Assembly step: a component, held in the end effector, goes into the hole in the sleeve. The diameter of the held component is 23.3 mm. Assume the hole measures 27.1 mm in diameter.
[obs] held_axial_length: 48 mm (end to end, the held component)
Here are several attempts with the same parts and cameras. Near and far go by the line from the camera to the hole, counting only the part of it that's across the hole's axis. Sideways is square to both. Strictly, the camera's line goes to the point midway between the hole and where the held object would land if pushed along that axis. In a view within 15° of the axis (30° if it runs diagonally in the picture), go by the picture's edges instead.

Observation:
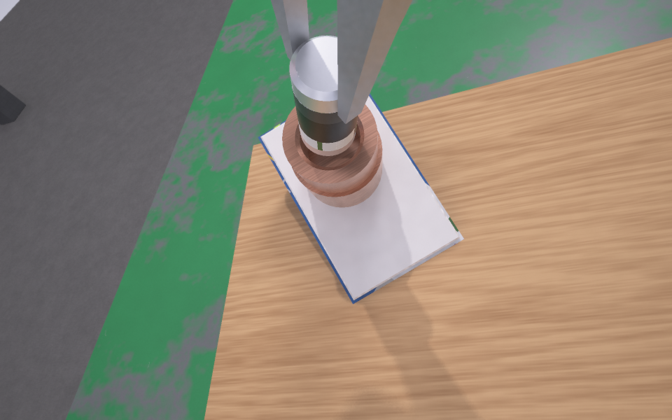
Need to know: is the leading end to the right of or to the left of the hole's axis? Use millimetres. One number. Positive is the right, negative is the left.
0
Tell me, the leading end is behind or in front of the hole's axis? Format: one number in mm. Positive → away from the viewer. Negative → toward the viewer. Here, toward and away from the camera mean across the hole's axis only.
0
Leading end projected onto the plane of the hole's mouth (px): (329, 135)
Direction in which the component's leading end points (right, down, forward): [-0.01, 0.24, 0.97]

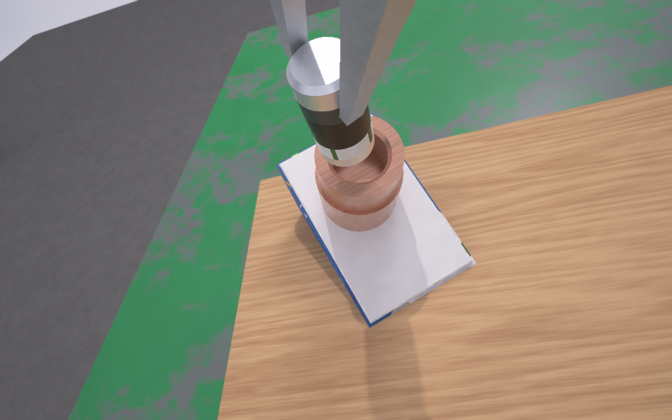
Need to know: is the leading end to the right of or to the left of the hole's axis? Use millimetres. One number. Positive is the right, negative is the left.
-5
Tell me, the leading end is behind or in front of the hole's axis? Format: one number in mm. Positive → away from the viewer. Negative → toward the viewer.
-4
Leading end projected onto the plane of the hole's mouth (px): (348, 162)
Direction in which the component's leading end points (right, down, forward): [0.20, 0.38, 0.90]

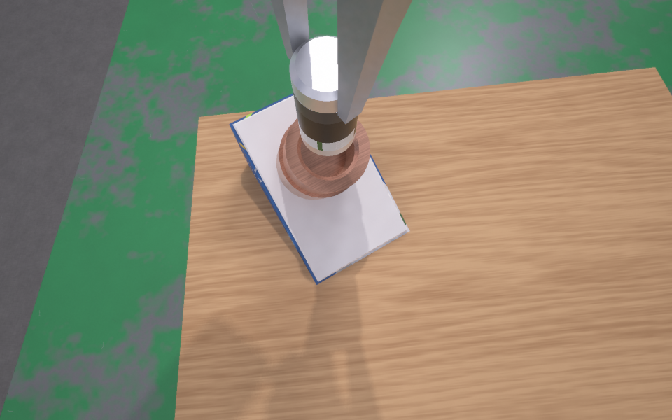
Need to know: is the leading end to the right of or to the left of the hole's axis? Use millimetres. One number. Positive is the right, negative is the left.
-5
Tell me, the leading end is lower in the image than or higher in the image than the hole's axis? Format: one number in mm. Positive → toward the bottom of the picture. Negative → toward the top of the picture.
-3
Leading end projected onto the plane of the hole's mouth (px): (319, 142)
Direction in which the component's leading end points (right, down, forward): [-0.01, 0.24, 0.97]
